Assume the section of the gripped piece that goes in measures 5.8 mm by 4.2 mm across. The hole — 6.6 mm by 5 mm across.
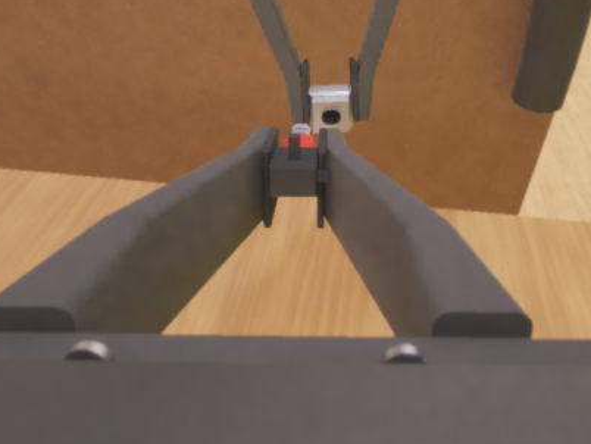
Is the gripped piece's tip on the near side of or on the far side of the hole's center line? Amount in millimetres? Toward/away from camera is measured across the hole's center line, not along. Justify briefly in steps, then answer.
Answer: Tip at (301, 129), hole at (331, 117)
Gap along the axis ≈ 10.0 mm
Pushed straight in, it lands at (302, 121)
Its miss has a component of 6.4 px to the far side
Scale that way ≈ 2.72 px/mm
Offset = 6.4 / 2.72 = 2.4 mm
Answer: far side, 2.4 mm
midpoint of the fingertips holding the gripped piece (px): (298, 161)
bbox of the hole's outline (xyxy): [321, 110, 340, 124]
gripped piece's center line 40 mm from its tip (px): (294, 174)
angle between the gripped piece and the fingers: 1°
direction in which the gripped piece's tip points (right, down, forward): [-0.02, -0.28, 0.96]
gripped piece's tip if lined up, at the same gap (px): (331, 125)
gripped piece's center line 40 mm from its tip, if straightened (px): (292, 174)
